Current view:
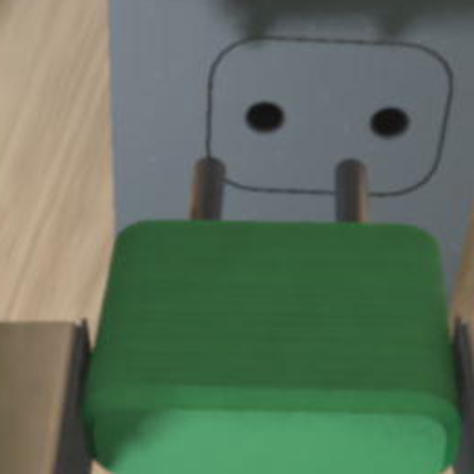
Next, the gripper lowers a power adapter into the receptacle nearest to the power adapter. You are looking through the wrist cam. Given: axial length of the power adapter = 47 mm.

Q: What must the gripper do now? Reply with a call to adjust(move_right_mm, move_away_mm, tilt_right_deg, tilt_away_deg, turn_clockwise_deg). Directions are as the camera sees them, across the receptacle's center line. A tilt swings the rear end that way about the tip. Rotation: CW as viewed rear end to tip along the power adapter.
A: adjust(7.0, 7.2, 2, 0, 4)
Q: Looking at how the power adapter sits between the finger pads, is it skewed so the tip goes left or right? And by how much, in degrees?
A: right, 2°
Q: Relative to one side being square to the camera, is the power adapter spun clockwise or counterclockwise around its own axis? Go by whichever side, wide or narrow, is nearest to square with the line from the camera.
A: counterclockwise
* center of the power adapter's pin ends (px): x=280, y=167
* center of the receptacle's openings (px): x=327, y=120
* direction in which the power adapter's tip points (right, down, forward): [0.03, -0.63, 0.78]
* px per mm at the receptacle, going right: 6.6
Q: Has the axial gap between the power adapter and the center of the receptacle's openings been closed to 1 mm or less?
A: no
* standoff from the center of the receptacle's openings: 19.7 mm
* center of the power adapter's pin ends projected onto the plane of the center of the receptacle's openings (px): x=278, y=84
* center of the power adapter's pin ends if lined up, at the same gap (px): x=333, y=205
